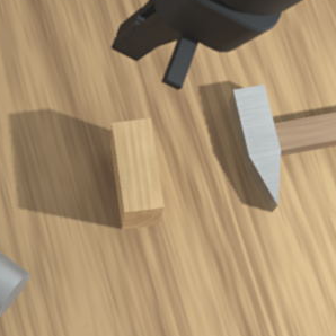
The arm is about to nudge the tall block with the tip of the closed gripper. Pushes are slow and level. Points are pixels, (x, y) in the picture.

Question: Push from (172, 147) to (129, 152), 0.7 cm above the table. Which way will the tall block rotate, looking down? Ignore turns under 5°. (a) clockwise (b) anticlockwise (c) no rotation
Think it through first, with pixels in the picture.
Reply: In the picture, it goes mostly left.
The center of mass is at (136, 175). Projected to the push's height, it's at (134, 183).
The push's line passes above the center of mass.
Pushing left, above the center of mass, turns it counterclockwise.
Answer: b
